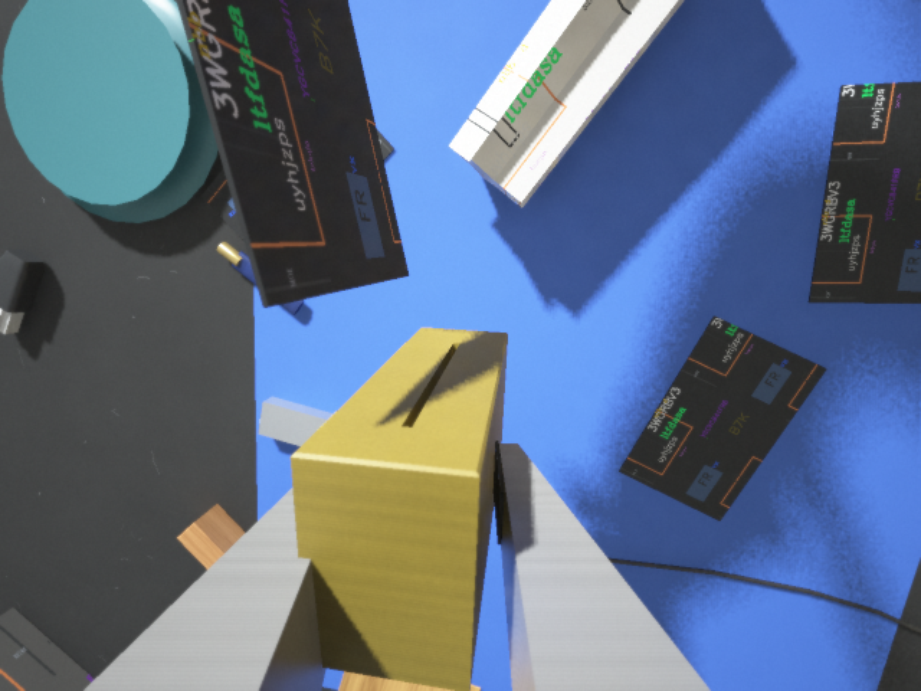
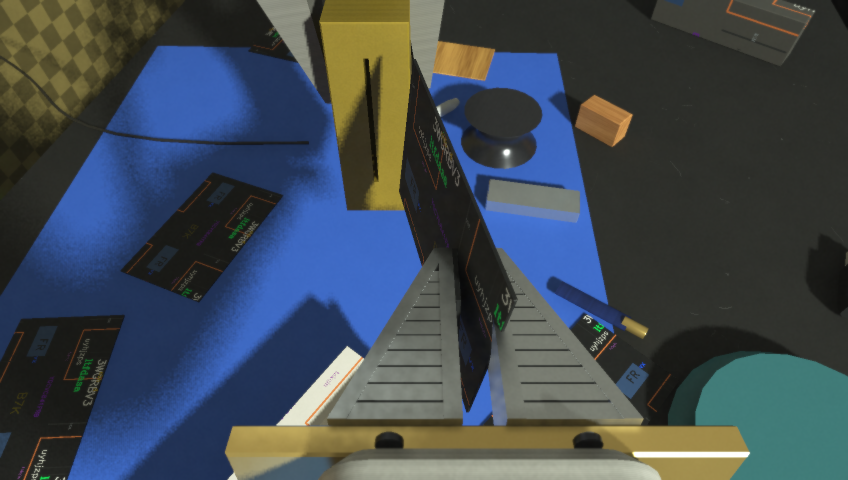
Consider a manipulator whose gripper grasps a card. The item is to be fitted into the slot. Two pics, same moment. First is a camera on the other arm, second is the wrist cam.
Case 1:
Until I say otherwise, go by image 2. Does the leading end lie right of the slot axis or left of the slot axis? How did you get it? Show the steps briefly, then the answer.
Leading end at (406, 132), slot at (371, 126)
Gap along the axis ≈ 21.1 mm
Pushed straight in, it lands at (407, 96)
Its miss has a component of 33.6 px right
Scale that way ≈ 2.74 px/mm
Offset = 33.6 / 2.74 = 12.3 mm
Answer: right
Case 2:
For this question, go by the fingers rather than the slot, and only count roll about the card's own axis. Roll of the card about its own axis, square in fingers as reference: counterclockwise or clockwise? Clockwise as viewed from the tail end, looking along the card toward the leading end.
clockwise
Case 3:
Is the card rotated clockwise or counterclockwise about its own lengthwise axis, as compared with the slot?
clockwise
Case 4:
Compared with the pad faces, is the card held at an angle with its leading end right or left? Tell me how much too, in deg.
14° left
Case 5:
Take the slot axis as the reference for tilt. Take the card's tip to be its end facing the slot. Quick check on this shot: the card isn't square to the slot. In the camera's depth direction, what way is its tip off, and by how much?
Toward the camera, 2°
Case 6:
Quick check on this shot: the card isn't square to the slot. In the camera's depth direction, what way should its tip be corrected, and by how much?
Away from the camera, 2°
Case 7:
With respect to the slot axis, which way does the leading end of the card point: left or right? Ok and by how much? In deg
14° left
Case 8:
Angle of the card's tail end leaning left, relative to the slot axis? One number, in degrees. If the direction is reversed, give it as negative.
-14
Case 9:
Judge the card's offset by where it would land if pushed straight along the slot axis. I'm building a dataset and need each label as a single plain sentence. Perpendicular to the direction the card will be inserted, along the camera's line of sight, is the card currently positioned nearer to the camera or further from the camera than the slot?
It is positioned nearer to the camera.
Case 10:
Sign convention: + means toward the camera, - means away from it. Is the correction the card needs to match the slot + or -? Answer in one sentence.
The correction is -.
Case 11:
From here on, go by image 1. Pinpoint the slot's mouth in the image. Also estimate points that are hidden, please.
(437, 374)
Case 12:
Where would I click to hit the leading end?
(357, 287)
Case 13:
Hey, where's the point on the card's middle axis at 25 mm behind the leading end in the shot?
(324, 154)
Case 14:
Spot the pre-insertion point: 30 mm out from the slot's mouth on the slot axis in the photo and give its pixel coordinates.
(440, 240)
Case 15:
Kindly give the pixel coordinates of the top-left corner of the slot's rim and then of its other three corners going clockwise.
(453, 343), (459, 344), (412, 426), (401, 425)
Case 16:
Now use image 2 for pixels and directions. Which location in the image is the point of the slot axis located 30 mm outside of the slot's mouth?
(365, 179)
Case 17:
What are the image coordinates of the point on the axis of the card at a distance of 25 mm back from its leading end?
(424, 184)
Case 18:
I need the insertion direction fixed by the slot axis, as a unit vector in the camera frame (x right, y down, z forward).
[0.00, -0.74, 0.68]
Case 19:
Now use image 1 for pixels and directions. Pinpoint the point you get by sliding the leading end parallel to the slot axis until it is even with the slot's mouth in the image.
(360, 389)
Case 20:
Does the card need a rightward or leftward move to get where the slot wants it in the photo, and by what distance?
Rightward, 16.7 mm
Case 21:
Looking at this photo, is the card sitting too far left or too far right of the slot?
It's sitting too far left.
